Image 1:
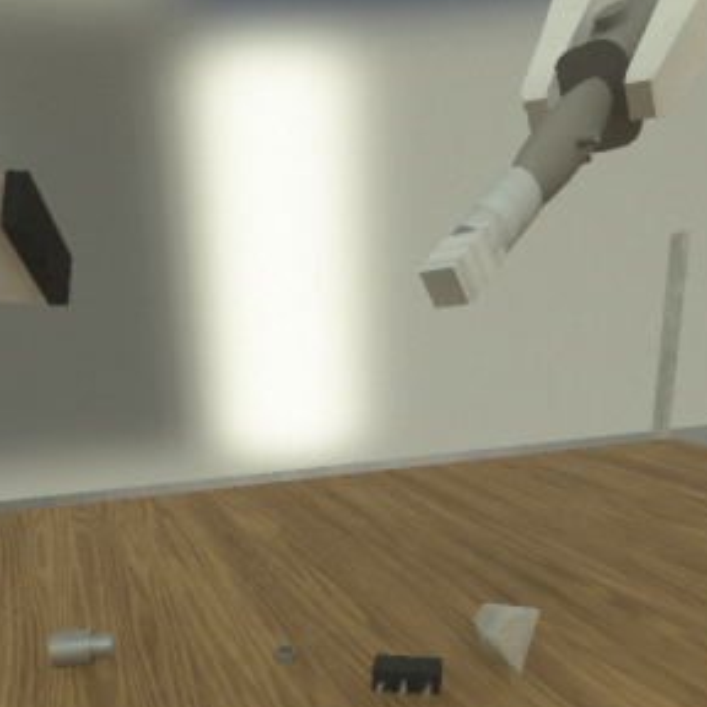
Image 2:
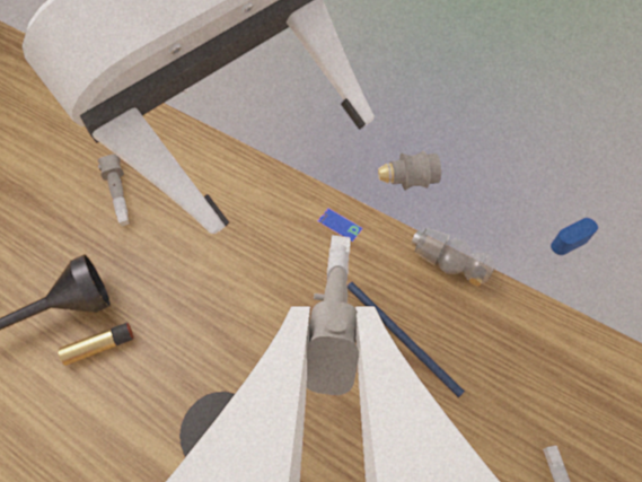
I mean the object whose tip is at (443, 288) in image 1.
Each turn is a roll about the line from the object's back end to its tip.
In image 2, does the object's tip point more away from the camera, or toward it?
away
